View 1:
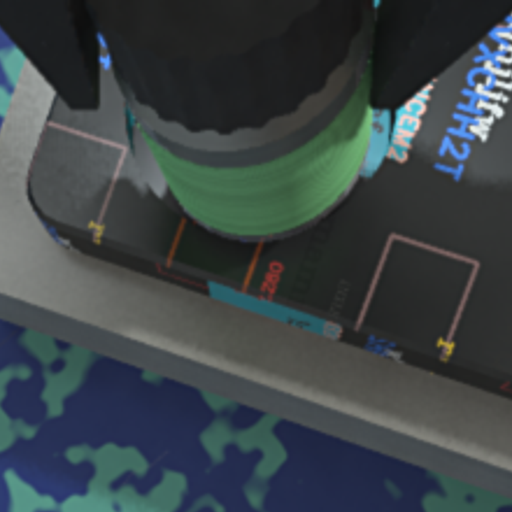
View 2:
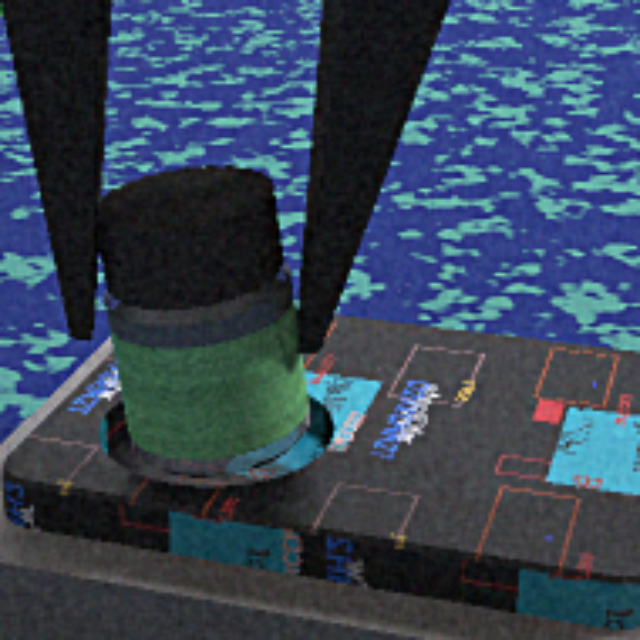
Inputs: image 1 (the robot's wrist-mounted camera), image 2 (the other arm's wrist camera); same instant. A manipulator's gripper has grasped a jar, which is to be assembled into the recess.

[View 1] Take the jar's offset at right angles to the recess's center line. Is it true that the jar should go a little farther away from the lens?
Yes
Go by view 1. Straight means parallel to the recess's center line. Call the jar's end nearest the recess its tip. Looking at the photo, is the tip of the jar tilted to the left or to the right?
To the right.
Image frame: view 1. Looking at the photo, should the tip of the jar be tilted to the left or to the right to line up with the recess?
To the left.
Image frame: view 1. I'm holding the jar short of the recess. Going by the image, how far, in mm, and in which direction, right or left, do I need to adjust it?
0.9 mm, left
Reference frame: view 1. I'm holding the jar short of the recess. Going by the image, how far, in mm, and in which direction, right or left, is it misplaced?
0.9 mm, right
